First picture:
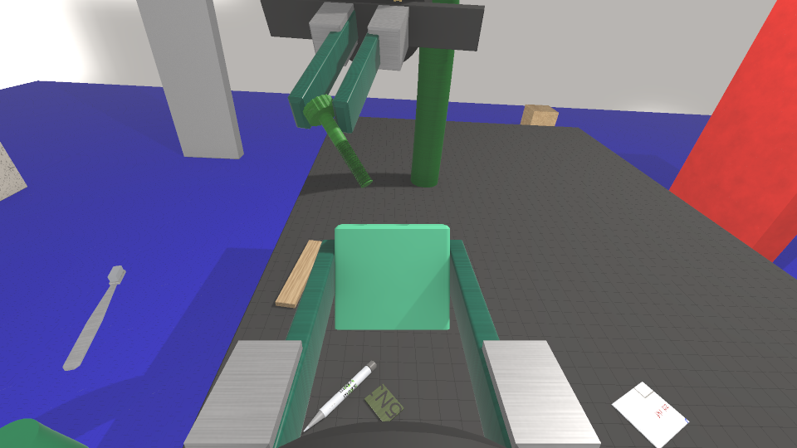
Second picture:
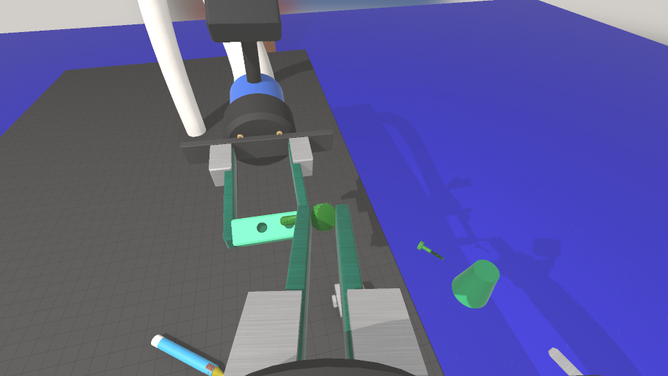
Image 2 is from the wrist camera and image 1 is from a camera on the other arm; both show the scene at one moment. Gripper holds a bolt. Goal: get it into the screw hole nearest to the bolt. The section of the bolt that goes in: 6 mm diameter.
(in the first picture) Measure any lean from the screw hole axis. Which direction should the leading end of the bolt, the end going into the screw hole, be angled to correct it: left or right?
left

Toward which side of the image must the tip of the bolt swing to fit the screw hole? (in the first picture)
Left

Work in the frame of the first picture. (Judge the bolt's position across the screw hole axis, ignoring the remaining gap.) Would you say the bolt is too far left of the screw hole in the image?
No

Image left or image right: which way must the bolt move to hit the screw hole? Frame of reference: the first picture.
Image left

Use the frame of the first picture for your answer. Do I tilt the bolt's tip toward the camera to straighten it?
No.
